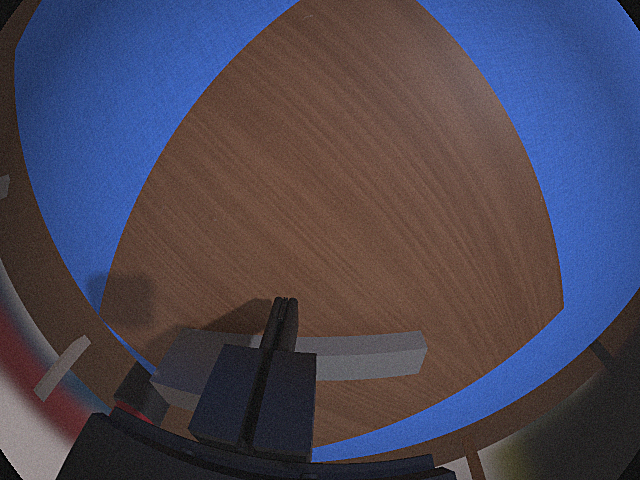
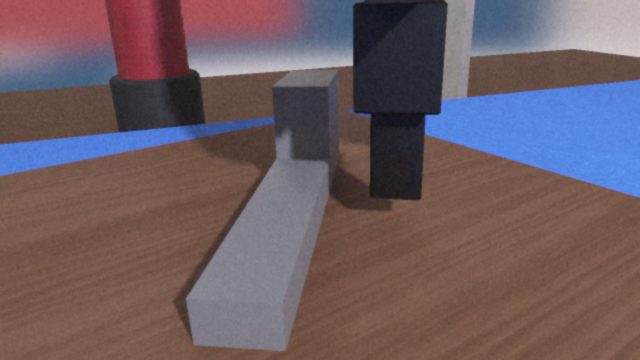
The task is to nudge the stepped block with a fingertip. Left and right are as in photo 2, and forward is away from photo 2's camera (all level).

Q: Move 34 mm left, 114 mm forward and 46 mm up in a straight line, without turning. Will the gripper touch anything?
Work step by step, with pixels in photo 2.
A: Path of the gripper's tip: [395, 193] to [313, 50]
Height above the table: 14 mm to 60 mm
After 54 mm, a finger hits the stepped block at [328, 84].
Answer: Yes
